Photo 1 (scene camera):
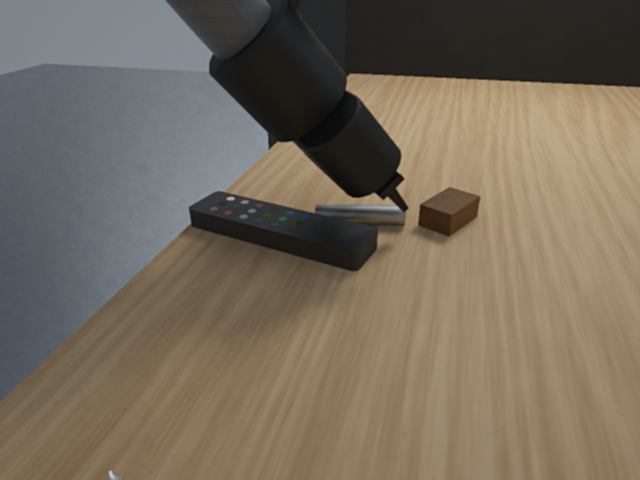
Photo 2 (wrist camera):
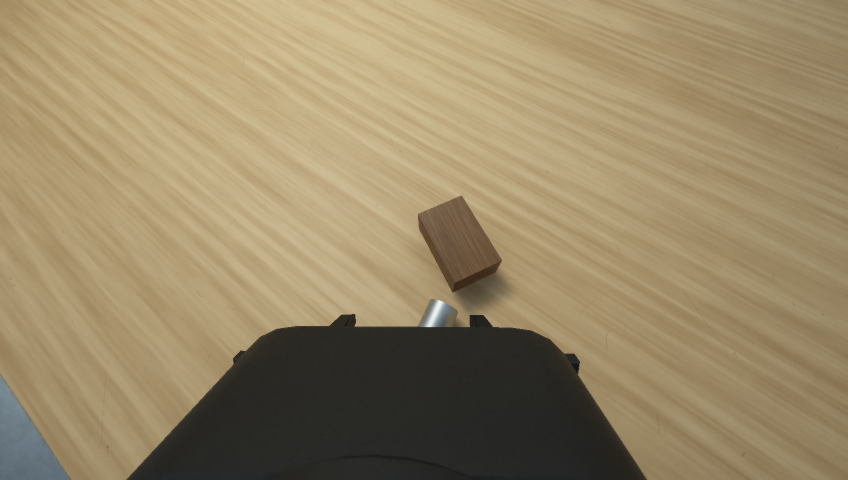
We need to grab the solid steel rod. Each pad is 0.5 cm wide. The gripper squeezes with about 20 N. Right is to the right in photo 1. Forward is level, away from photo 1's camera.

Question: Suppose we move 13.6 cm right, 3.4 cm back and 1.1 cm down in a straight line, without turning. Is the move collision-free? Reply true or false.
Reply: false
